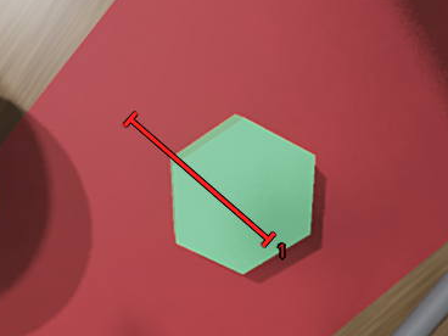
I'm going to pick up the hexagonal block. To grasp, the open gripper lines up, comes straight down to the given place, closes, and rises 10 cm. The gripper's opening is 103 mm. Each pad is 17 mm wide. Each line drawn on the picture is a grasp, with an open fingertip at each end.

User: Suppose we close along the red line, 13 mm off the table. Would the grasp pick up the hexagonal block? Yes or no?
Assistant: No
